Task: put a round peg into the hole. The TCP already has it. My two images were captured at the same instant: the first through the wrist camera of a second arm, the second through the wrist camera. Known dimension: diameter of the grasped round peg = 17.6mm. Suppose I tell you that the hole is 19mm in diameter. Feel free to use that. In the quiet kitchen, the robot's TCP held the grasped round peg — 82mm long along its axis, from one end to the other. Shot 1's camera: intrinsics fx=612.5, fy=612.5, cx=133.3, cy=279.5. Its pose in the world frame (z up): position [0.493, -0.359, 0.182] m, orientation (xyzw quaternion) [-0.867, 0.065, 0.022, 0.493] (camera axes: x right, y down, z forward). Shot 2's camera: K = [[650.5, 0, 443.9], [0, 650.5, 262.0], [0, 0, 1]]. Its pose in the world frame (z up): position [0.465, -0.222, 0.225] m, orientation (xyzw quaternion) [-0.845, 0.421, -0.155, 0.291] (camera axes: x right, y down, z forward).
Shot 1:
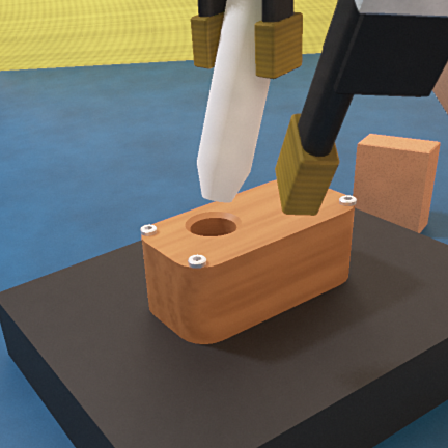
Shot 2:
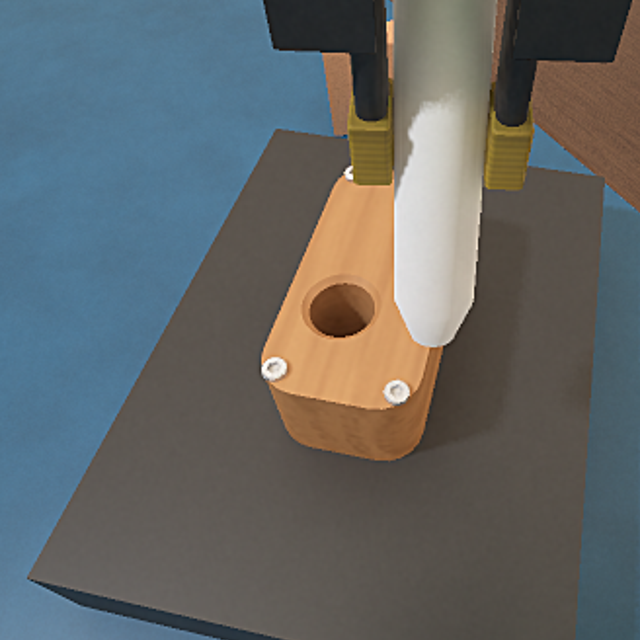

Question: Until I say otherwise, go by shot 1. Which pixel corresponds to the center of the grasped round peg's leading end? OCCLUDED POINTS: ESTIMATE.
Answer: x=217, y=198

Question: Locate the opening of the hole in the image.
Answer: x=213, y=223

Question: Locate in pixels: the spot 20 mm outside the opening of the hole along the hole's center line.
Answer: x=211, y=177

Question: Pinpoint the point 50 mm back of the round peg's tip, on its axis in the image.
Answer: x=249, y=38

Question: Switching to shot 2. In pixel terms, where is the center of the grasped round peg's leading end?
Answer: x=432, y=332

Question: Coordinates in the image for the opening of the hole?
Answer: x=341, y=305

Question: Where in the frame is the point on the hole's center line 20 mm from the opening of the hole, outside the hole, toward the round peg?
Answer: x=333, y=262

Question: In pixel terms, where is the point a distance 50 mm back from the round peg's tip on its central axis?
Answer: x=440, y=126

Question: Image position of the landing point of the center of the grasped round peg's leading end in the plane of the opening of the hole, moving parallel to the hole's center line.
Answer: x=432, y=388

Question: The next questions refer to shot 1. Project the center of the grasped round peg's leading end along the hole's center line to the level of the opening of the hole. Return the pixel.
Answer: x=219, y=269

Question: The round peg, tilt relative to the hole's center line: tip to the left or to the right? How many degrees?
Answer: Left, 13°

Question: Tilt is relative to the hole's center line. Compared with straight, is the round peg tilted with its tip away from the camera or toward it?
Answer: It's tilted with its tip toward the camera.

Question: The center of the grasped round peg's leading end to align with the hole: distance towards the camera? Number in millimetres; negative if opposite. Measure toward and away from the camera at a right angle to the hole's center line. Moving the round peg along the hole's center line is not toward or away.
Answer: -37.2

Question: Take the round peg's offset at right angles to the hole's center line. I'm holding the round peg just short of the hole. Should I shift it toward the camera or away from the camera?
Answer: I should shift it away from the camera.

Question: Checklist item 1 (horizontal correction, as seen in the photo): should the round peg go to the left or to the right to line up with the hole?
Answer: Left

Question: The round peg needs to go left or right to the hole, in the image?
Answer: Left
